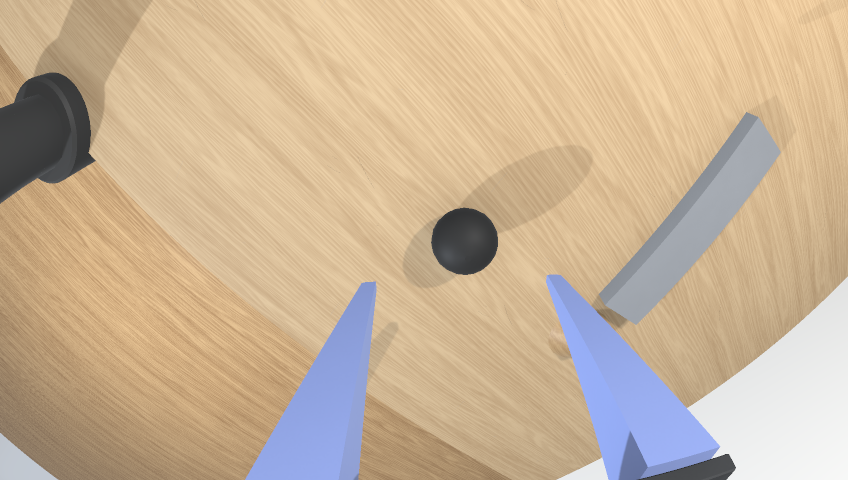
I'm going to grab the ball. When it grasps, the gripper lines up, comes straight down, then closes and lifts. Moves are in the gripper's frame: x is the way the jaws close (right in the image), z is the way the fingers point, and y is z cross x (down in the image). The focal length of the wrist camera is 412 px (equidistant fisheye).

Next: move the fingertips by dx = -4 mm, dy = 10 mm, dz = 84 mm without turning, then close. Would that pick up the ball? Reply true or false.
false

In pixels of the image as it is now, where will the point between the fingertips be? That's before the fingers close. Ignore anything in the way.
(443, 217)
